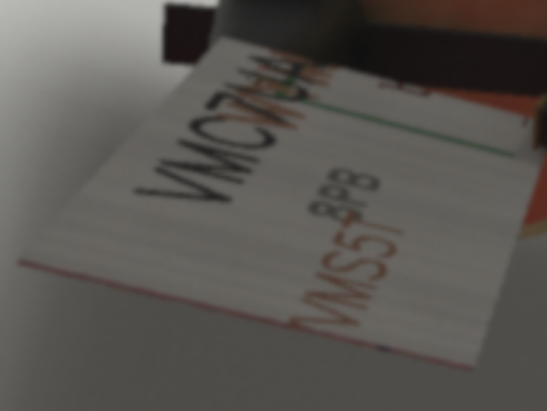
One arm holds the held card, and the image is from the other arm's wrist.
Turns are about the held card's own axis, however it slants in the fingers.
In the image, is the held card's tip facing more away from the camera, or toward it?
toward
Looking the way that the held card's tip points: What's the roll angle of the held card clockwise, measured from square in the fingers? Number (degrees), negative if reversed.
-10
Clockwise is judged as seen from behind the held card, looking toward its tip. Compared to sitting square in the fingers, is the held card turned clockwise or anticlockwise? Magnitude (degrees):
10° anticlockwise
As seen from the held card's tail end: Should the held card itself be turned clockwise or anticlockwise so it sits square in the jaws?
clockwise
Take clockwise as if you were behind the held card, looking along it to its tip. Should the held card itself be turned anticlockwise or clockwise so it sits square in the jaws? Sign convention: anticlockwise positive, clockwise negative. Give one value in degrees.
-10
